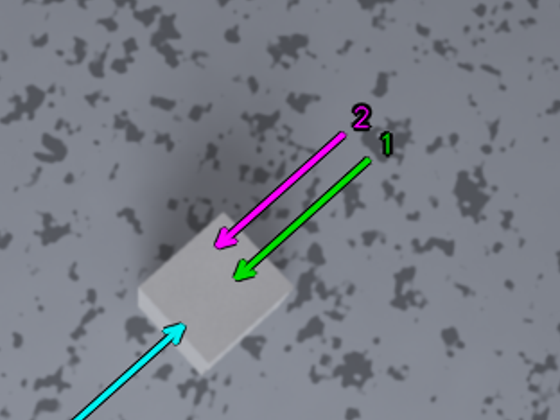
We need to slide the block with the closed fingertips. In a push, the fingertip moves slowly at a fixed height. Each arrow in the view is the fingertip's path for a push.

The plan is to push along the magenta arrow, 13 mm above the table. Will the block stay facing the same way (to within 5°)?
No.
